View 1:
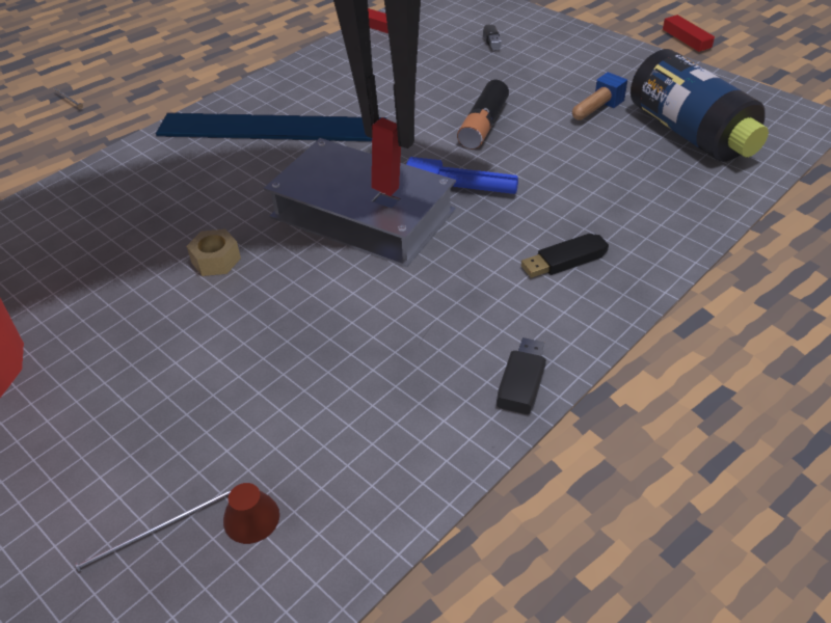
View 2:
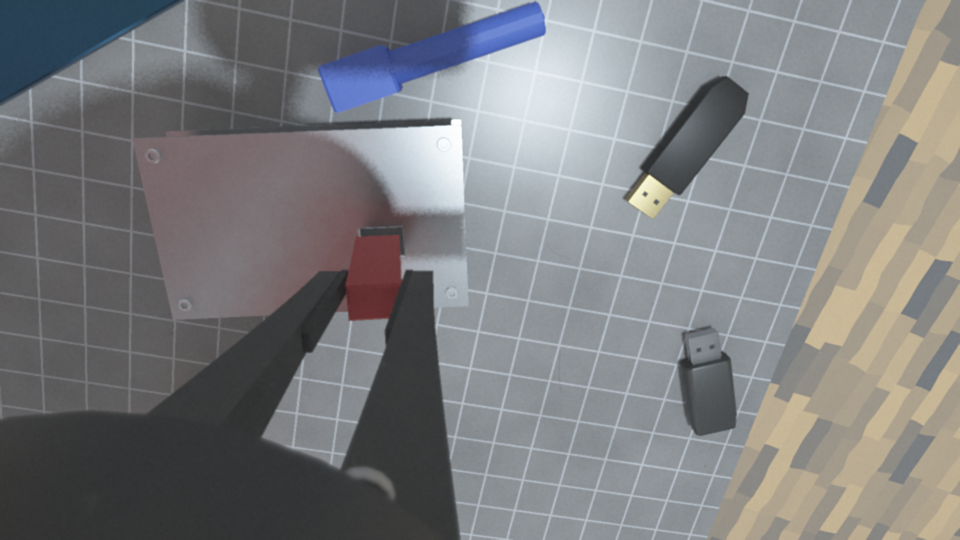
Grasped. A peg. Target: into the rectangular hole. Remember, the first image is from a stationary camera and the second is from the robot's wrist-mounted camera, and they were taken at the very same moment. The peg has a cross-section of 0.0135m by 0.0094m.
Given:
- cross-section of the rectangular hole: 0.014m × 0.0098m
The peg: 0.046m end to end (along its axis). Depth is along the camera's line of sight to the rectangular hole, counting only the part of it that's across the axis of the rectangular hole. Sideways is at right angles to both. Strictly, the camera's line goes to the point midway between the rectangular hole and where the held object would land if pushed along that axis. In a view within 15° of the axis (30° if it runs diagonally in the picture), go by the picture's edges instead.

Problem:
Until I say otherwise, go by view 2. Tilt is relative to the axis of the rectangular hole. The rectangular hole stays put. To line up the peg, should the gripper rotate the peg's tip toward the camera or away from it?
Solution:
Rotate the tip 3° toward the camera.

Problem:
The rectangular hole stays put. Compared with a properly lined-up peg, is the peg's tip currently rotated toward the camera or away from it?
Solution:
The tip is rotated 3° away from the camera.

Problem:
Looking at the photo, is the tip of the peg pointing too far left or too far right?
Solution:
It's pointing too far left.
